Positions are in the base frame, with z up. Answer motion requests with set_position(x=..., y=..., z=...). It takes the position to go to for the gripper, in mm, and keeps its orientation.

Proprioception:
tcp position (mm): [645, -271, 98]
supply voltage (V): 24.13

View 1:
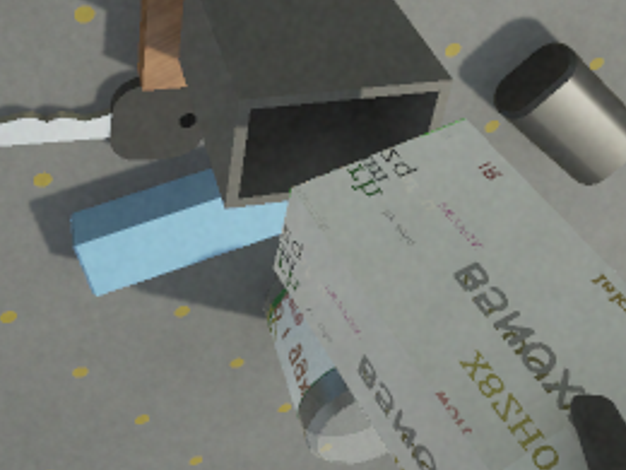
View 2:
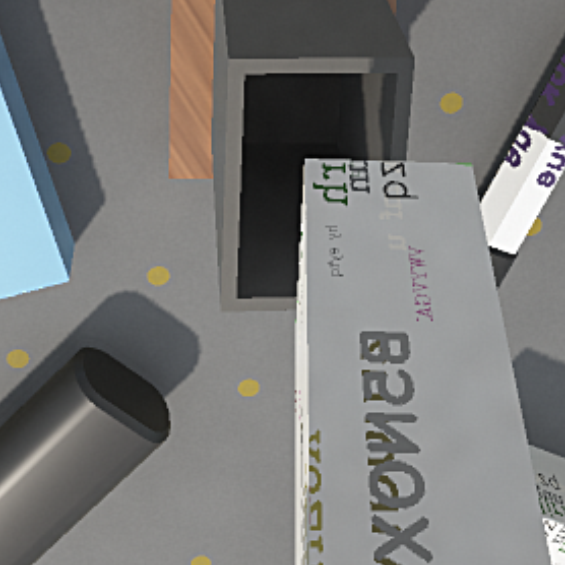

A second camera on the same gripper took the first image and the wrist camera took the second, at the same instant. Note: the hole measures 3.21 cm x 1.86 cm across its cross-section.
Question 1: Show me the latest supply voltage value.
24.13 V
